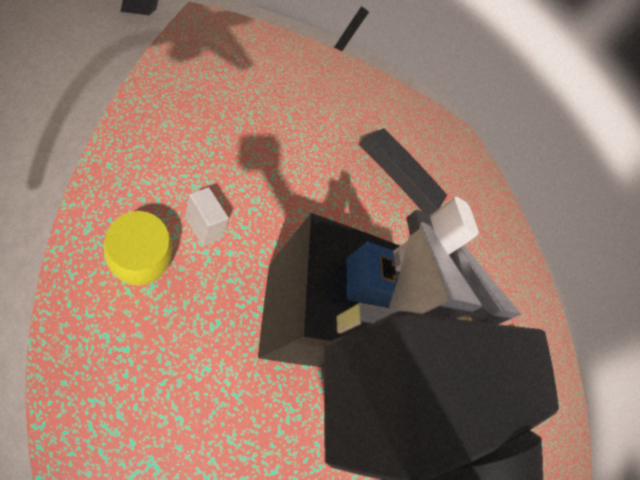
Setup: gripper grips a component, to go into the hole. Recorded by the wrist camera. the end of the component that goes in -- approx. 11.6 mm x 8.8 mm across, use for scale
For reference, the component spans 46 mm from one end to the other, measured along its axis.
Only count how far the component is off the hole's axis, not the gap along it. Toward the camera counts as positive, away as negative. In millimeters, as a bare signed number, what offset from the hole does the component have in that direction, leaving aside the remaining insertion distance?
-3.5
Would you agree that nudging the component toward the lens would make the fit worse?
No
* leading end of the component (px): (399, 262)
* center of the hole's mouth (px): (387, 268)
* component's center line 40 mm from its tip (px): (457, 222)
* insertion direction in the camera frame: [-0.47, 0.48, 0.74]
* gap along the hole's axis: 6.0 mm
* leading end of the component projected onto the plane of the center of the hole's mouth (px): (391, 267)
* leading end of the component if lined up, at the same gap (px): (395, 263)
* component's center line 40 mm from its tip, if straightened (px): (457, 222)
